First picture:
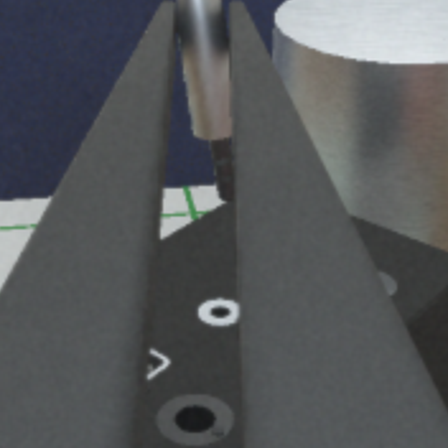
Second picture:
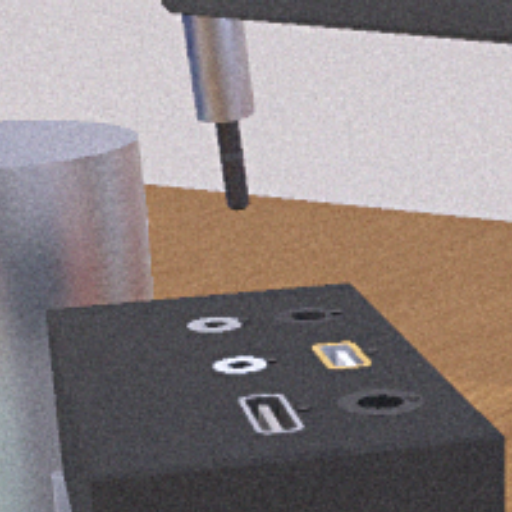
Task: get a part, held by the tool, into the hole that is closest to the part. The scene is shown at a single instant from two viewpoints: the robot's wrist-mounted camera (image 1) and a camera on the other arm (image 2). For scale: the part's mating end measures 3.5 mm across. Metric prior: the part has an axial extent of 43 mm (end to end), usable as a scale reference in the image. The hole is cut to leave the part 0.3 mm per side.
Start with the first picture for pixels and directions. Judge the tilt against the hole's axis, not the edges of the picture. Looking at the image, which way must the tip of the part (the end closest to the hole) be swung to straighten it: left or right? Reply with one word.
left
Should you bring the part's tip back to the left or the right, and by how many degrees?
The left, 8.0°
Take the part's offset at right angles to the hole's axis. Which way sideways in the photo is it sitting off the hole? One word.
right
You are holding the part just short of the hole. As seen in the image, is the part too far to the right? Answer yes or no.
Yes
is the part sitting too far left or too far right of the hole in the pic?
too far right
